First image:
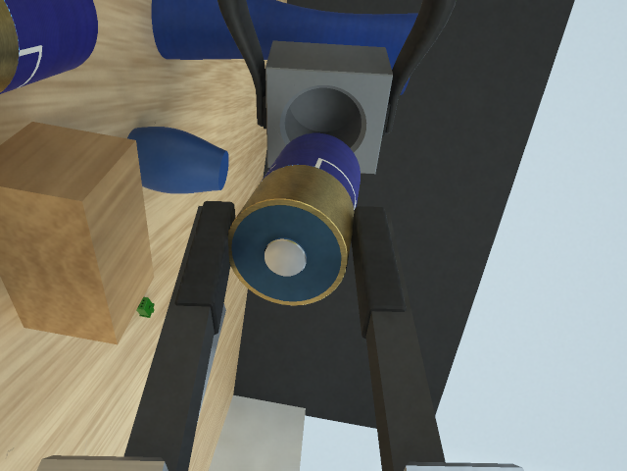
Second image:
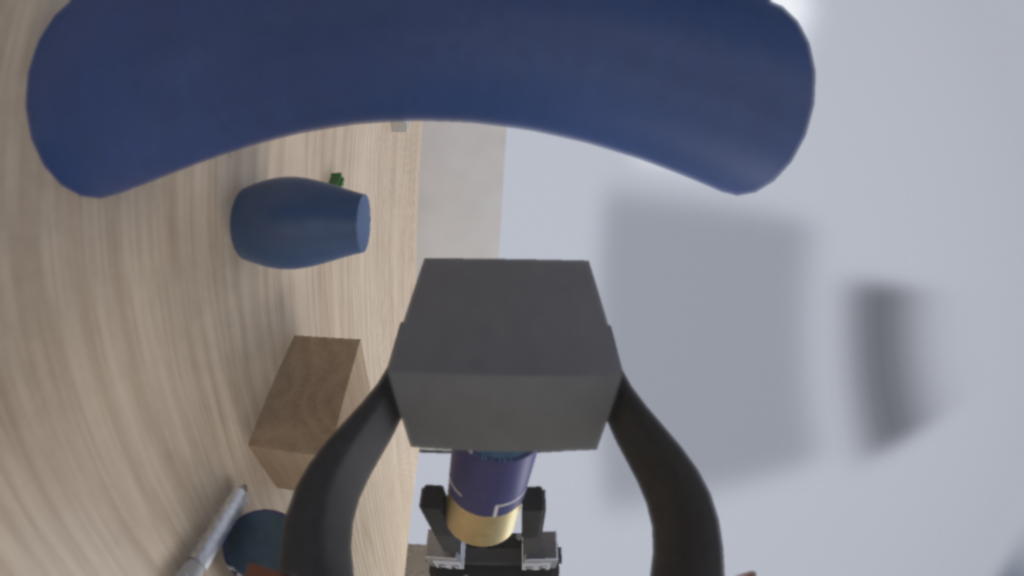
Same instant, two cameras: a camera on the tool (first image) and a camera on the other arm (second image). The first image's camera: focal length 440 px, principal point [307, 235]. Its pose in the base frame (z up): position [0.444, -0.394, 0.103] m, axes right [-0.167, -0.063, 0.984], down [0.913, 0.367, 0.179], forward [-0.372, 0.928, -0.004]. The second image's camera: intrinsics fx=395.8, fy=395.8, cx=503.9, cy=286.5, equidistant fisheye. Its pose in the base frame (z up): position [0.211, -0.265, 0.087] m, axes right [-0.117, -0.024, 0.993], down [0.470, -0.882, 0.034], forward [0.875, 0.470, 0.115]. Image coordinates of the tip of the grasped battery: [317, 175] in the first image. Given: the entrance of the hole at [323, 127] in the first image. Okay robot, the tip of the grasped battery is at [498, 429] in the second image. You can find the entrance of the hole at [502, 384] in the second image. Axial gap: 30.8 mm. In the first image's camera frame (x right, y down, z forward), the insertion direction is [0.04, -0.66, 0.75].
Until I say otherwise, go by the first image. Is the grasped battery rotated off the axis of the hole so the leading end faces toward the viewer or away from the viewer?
away

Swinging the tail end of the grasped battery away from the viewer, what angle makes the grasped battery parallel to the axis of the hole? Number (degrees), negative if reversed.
13

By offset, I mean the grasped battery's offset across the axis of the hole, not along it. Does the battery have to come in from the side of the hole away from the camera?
Yes

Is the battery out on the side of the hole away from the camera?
Yes

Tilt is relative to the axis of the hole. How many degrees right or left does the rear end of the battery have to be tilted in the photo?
7° right.

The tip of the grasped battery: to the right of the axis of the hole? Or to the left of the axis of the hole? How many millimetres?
1.6 mm left

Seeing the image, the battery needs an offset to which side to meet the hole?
The right

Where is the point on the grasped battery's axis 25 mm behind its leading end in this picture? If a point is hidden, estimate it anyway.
[307, 201]

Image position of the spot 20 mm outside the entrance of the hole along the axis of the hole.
[322, 151]

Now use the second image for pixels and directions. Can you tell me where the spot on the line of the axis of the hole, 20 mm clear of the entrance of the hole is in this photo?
[501, 421]

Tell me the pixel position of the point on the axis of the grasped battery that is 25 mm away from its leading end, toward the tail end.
[489, 471]

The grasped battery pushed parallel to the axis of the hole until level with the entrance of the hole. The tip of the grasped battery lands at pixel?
[497, 375]

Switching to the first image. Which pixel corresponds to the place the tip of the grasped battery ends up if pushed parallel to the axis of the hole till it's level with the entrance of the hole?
[319, 135]

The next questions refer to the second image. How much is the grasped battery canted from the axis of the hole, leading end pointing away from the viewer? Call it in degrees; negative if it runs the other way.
13
